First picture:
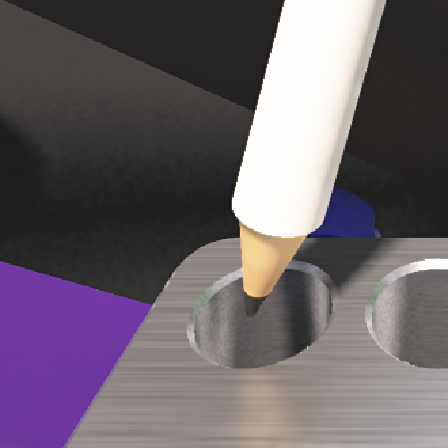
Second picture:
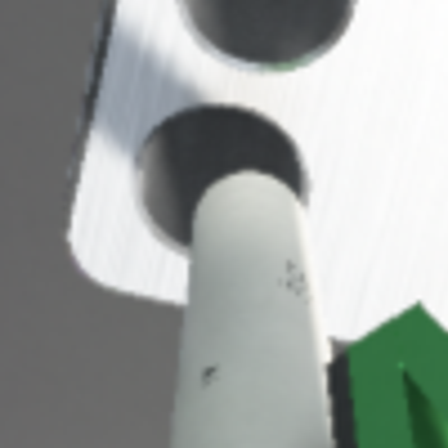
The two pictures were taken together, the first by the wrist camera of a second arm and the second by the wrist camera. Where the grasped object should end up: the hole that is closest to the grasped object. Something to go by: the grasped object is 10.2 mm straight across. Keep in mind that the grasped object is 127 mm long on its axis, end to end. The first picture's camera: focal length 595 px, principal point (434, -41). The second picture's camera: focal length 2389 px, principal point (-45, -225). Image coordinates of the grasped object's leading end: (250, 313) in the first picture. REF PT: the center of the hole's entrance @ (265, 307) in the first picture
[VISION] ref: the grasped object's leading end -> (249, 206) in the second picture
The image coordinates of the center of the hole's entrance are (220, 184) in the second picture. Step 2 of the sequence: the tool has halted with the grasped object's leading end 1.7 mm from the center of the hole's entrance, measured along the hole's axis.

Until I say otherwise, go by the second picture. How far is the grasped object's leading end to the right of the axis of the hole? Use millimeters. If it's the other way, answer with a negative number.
+2.8
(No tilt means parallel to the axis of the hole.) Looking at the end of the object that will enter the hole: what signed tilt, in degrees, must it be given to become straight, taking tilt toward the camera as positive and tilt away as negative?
16°
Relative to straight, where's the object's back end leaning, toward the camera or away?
It's leaning toward the camera.
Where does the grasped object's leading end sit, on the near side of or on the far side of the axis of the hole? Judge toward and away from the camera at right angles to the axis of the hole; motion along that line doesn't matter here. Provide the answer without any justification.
Far side
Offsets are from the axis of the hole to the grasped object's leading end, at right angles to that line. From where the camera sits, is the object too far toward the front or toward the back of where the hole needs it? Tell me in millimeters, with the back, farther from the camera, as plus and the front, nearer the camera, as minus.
+1.3 mm
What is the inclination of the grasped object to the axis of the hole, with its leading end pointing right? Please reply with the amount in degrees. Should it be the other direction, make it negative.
0
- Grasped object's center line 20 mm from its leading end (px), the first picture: (294, 150)
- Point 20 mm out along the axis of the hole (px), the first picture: (256, 150)
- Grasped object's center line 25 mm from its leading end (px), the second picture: (250, 253)
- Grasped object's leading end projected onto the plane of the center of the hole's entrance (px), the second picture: (249, 198)
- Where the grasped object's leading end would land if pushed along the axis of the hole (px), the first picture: (251, 327)
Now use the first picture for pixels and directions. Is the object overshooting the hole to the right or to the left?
left
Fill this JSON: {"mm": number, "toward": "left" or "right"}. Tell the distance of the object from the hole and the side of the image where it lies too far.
{"mm": 1.7, "toward": "left"}
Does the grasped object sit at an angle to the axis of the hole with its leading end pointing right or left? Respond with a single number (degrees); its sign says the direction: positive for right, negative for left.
-16
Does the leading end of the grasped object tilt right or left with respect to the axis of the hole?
Left
